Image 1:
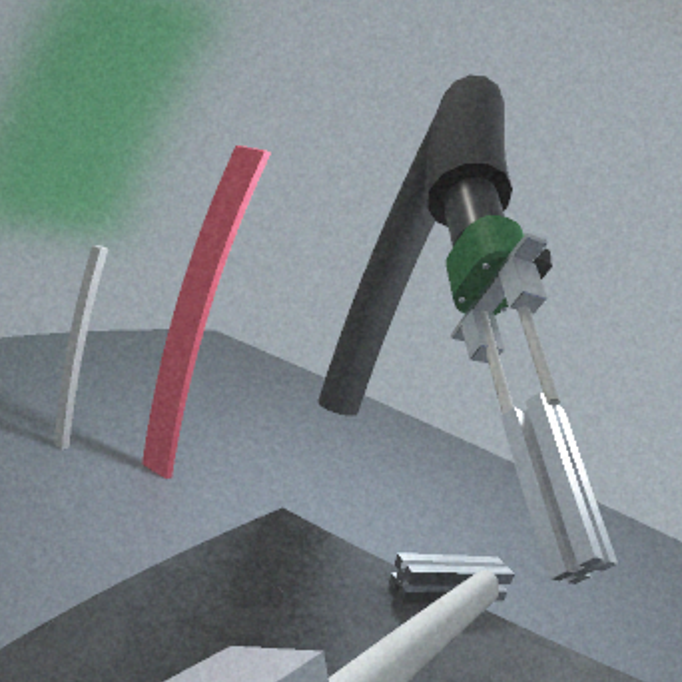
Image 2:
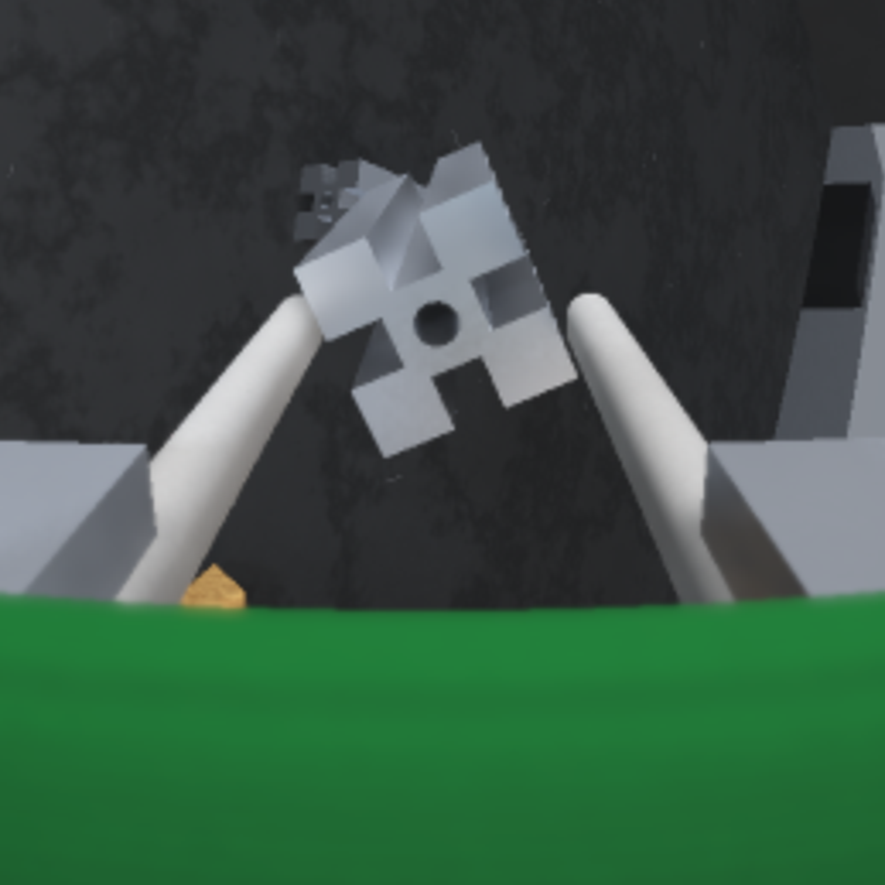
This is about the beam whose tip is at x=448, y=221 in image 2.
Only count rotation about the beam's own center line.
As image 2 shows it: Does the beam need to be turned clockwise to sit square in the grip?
Yes
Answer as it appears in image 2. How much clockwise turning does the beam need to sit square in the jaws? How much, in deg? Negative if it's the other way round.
23.5
